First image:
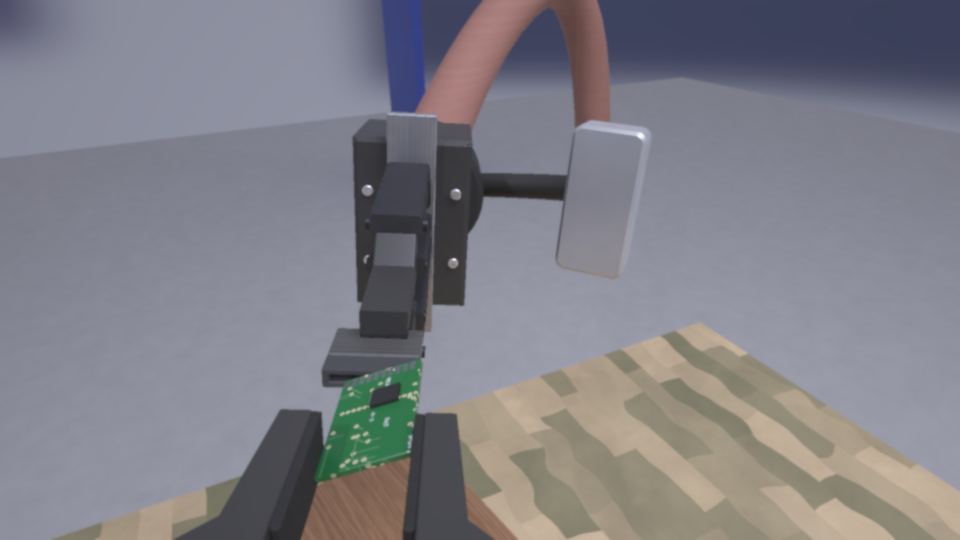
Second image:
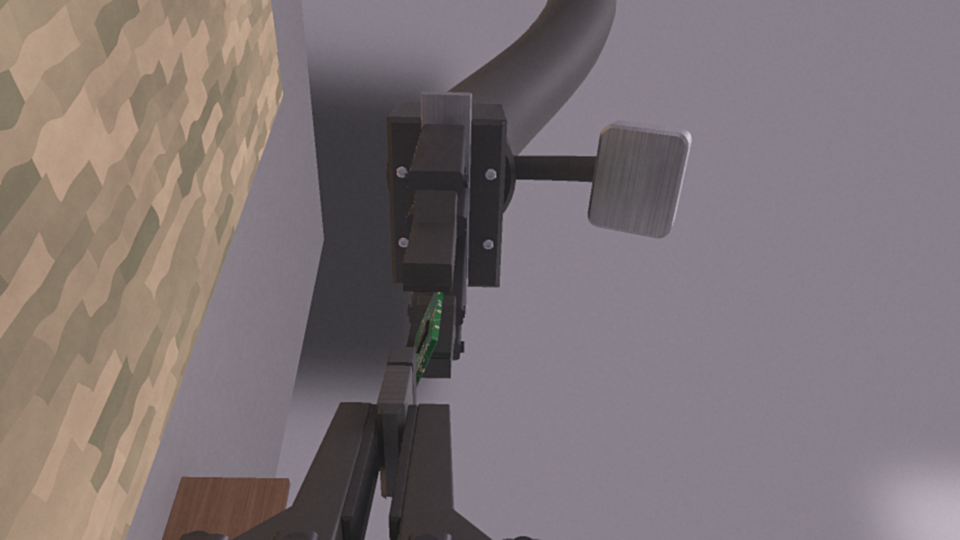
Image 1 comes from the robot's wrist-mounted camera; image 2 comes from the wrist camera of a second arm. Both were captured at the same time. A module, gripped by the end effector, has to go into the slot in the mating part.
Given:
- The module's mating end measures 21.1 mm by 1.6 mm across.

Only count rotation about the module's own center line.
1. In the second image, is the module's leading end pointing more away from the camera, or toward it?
toward
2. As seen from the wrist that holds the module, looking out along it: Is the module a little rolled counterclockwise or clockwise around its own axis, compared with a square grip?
counterclockwise
